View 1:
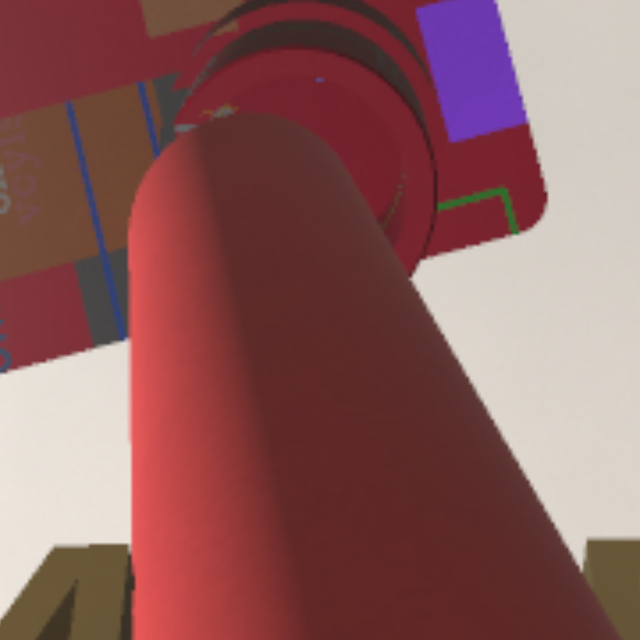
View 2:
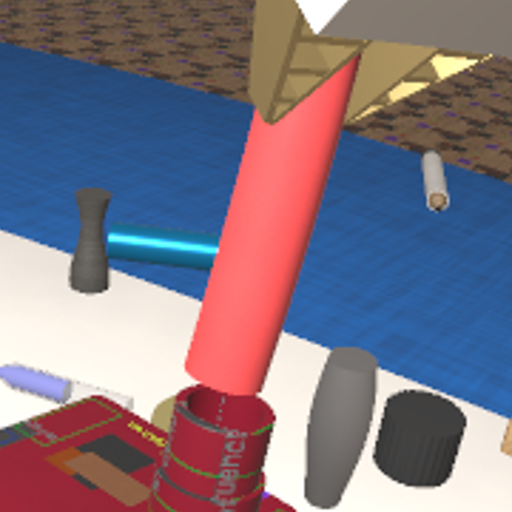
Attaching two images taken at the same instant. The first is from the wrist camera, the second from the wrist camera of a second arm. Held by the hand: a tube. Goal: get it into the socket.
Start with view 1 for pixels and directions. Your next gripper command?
Tilt the tube's tail end 7 degrees left, pivoting on its leading end. Shift the tube 4.7 mm right and 1.5 mm up in the image. Then push it straight in.
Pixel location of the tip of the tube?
(246, 233)
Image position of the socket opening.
(297, 190)
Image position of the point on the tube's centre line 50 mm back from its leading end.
(297, 417)
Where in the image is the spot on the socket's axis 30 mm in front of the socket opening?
(288, 268)
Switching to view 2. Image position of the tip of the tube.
(223, 376)
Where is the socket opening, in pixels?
(225, 407)
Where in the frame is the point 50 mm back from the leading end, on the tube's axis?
(274, 208)
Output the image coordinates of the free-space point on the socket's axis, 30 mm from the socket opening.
(245, 313)
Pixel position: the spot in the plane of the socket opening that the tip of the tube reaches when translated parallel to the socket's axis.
(215, 412)
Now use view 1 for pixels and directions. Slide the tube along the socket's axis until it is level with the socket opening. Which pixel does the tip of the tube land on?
(252, 205)
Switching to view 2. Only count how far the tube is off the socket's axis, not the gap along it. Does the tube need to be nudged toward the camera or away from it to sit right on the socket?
Away from it
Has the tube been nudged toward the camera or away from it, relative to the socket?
Toward it
